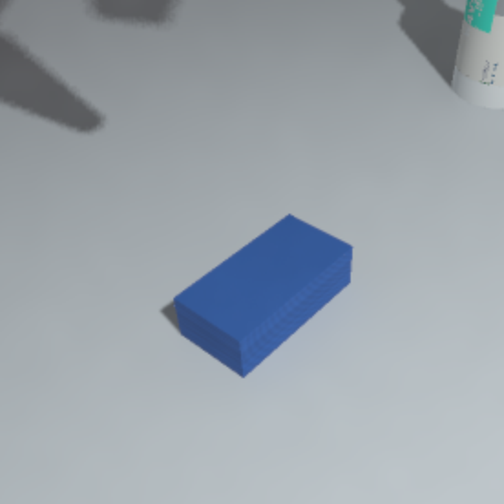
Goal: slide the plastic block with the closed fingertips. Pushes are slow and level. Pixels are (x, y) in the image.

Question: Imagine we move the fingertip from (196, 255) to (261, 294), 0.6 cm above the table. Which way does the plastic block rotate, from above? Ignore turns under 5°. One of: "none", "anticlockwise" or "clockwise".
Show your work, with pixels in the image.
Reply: In the image, it goes mostly right.
The center of mass is at (268, 289). Projected to the push's height, it's at (268, 298).
The push's line passes through the center of mass.
Pushing right, through the center of mass, slides it with almost no turn.
Answer: none
